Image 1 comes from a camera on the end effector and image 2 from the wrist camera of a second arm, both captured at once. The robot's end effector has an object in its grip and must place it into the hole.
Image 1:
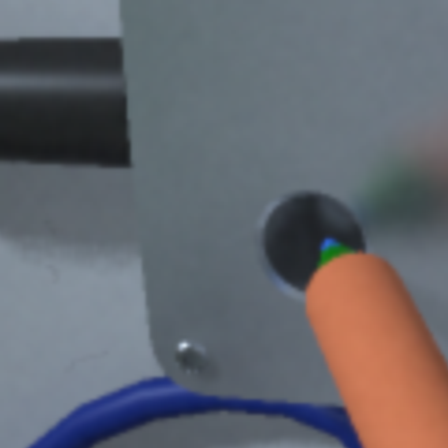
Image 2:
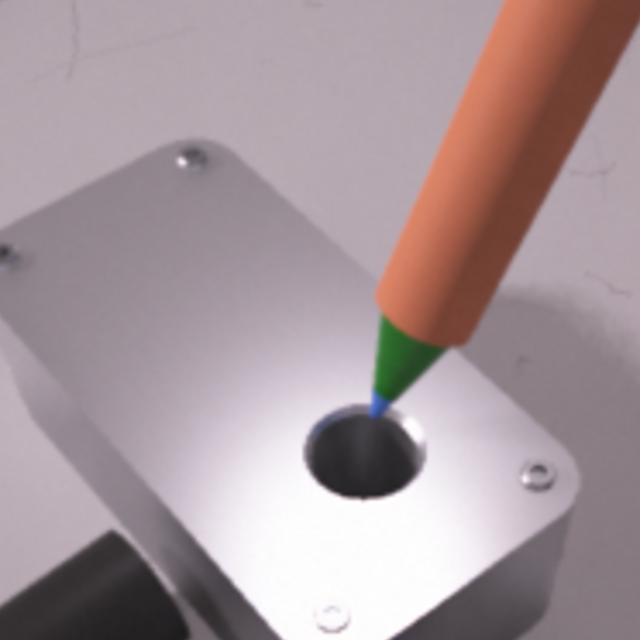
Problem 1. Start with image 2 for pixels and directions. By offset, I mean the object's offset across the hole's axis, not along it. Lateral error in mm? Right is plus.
1.2 mm
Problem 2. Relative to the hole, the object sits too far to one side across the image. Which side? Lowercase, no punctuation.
right
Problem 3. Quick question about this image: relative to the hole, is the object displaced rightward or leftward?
It's displaced rightward.
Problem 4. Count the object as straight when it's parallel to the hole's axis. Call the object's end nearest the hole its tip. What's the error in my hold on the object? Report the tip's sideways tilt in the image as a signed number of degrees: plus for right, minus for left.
-23°
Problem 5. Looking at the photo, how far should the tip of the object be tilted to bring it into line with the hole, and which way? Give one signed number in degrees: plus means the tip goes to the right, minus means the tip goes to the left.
23°
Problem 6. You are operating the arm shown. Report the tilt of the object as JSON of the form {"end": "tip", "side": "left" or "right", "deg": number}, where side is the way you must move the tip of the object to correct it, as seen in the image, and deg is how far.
{"end": "tip", "side": "right", "deg": 23}
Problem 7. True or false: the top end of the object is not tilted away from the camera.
False
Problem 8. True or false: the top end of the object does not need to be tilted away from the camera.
True
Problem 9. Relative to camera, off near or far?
Far
